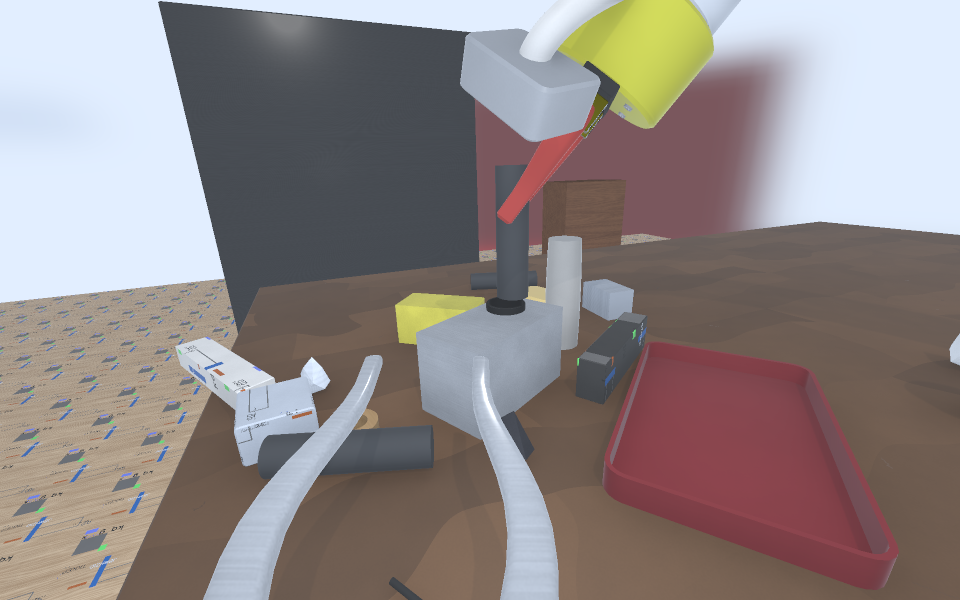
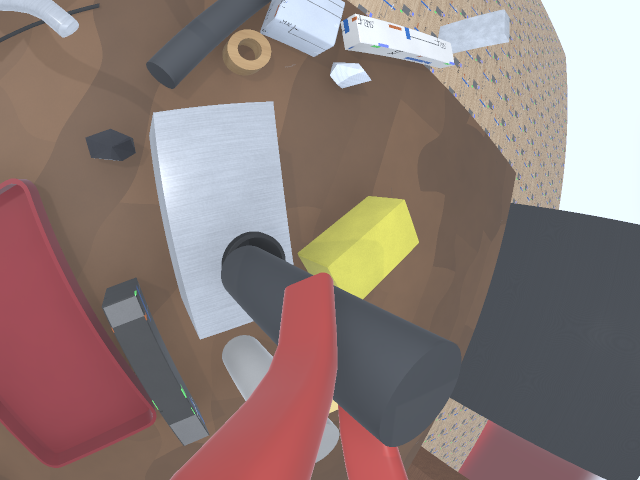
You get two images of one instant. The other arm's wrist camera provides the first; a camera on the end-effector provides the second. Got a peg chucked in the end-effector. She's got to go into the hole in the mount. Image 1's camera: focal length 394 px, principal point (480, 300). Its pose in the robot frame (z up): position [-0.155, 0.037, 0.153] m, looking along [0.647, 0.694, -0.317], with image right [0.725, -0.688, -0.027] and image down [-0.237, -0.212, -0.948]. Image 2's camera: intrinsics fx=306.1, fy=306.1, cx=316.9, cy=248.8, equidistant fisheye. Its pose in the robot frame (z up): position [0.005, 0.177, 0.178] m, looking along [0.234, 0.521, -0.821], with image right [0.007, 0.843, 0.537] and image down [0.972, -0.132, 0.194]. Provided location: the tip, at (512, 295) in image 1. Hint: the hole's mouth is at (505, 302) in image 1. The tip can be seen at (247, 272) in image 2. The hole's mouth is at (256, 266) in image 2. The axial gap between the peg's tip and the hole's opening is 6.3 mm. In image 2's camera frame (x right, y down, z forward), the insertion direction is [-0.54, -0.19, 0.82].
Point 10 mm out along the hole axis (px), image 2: (265, 272)

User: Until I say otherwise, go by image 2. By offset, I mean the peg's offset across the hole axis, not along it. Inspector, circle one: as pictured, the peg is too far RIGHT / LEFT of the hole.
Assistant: Left

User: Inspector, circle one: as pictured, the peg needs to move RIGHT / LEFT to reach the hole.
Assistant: Right
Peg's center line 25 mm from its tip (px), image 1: (512, 260)
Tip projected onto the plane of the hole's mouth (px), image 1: (512, 303)
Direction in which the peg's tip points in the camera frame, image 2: [-0.54, -0.19, 0.82]
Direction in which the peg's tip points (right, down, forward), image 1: [0.03, 0.95, 0.32]

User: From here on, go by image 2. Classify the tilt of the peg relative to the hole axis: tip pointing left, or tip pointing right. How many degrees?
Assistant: 0°
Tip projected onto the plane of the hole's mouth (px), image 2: (242, 268)
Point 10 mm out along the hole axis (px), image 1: (505, 288)

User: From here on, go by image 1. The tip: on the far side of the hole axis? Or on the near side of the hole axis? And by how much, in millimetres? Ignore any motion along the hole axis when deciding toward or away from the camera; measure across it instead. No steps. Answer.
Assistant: 4.2 mm to the near side
